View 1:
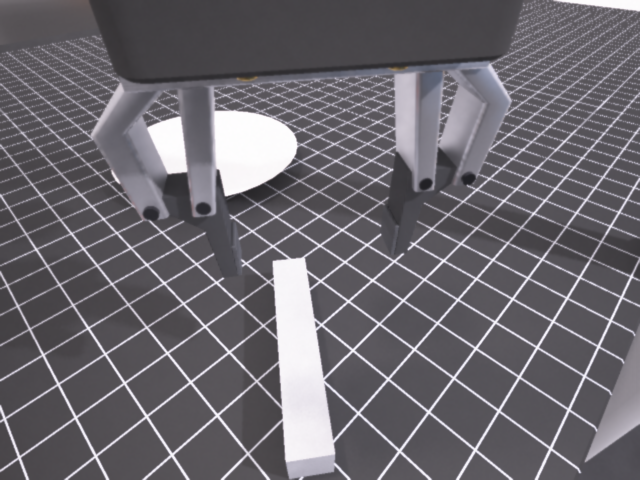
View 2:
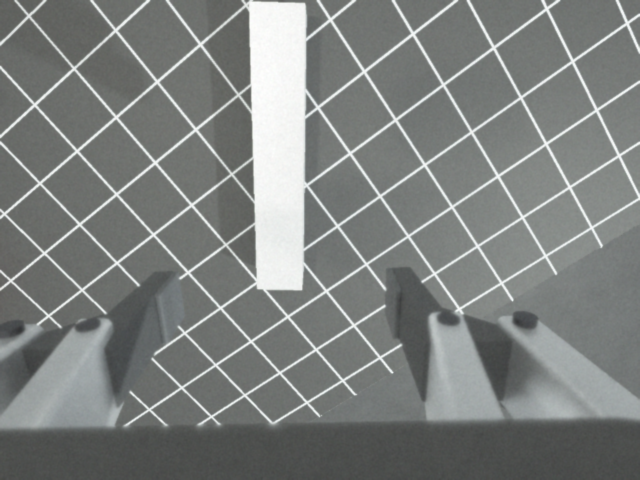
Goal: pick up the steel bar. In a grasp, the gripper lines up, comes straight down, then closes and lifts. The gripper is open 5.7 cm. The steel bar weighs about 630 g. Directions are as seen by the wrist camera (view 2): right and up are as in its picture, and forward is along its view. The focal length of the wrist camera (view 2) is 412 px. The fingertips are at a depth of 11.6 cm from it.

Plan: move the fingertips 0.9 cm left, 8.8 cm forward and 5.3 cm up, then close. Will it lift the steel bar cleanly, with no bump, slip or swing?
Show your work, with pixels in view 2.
Open fingertips: (224, 163) and (339, 162)
Their height above the table: 1.8 cm
Way in: clear.
The fingers overlap it by 0.8 cm from their tips.
Width at the pads: 2.3 cm
Once gripped, the pads press on it head-on.
Weight: about 630 g
Center of mass: (280, 158), 0.2 cm horizontally from the middle of where it's gripped
The pads can hold that.
Answer: Yes.
